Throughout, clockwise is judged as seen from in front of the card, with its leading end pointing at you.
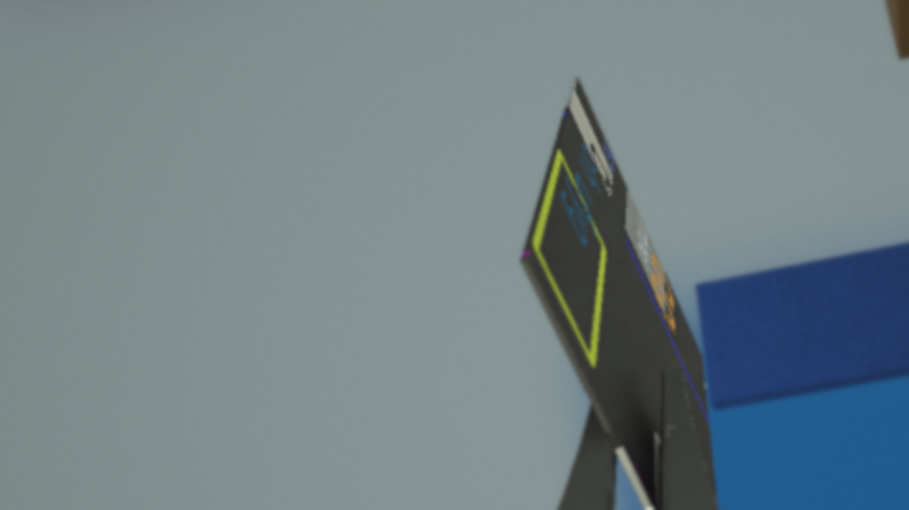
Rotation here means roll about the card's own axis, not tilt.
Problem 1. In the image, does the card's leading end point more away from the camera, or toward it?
away

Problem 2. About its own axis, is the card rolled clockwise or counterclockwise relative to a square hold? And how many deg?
clockwise, 24 degrees
